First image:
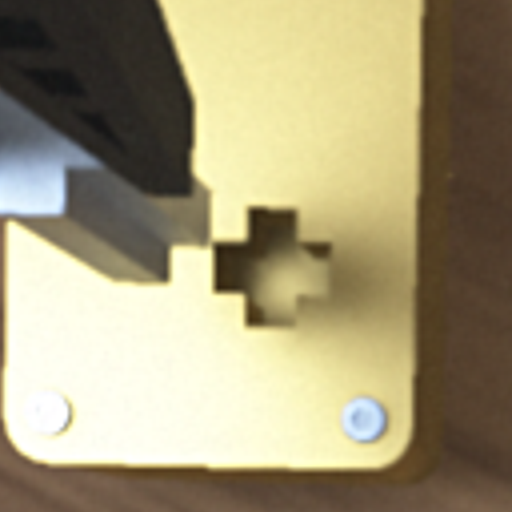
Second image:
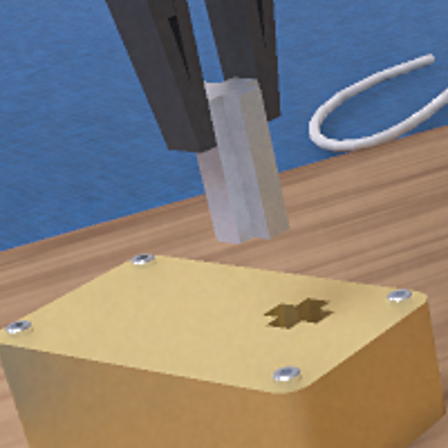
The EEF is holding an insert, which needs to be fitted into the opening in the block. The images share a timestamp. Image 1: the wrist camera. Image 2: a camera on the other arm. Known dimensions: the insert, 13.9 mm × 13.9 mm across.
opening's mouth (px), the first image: [271, 267]
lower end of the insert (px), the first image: [145, 216]
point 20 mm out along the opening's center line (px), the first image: [221, 222]
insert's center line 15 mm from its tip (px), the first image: [88, 173]
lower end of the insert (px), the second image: [252, 229]
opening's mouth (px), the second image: [298, 313]
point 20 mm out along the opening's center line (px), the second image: [278, 220]
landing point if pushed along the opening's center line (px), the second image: [274, 328]
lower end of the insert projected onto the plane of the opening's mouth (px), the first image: [207, 264]
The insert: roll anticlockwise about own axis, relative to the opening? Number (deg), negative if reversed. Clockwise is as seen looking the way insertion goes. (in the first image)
-2
